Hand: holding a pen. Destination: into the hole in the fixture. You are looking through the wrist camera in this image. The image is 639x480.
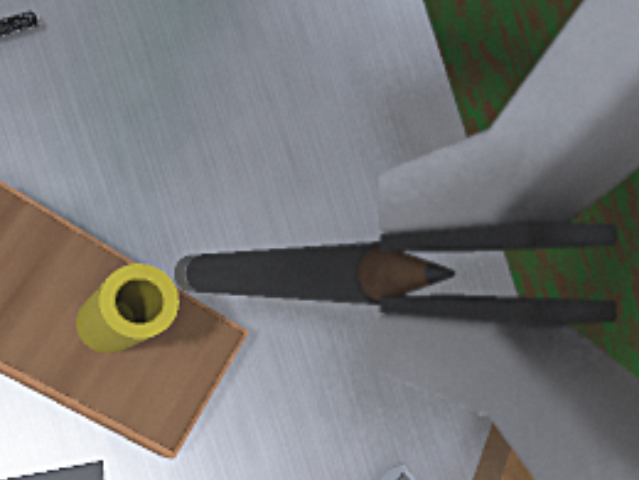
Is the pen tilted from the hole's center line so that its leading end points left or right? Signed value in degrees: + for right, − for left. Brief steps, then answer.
Leading end at (192, 273)
50 mm back along its center line: (272, 273)
If it were straight, that would be at (259, 228)
The difference has a component of 15.9 px right
At about 5.77 px/mm, that's 15.9 / 5.77 = 2.8 mm
Its back end leans asin(2.8 / 50) = 3° that way, so its leading end points left
Answer: -3
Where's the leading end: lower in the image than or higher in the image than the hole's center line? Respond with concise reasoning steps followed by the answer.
Leading end at (192, 273), hole at (140, 300)
Gap along the axis ≈ 10.3 mm
Pushed straight in, it lands at (181, 280)
Its miss has a component of 23.7 px up in the image
Scale that way ≈ 4.3 px/mm
Offset = 23.7 / 4.3 = 5.5 mm
Answer: Higher
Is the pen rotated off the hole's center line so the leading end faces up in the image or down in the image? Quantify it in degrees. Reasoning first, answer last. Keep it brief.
Leading end at (192, 273)
50 mm back along its center line: (272, 273)
If it were straight, that would be at (259, 228)
The difference has a component of 42.8 px down in the image
At about 5.76 px/mm, that's 42.8 / 5.76 = 7.4 mm
Its back end leans asin(7.4 / 50) = 9° that way, so its leading end points up in the image
Answer: Up, 9 degrees
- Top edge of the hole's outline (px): (141, 278)
